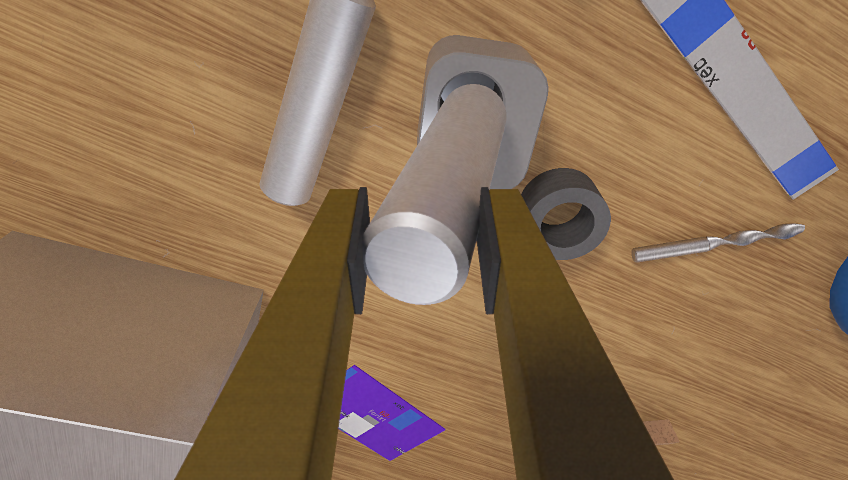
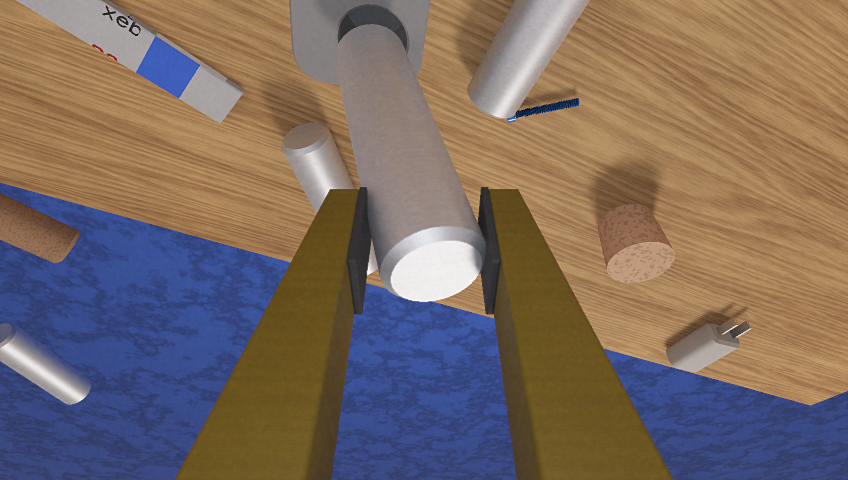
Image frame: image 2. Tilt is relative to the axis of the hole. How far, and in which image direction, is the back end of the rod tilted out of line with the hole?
12° to the right
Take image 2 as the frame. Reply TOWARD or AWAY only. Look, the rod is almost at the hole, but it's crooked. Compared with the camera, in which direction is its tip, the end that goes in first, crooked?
AWAY
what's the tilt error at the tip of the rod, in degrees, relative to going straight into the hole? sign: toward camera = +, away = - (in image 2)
-3°
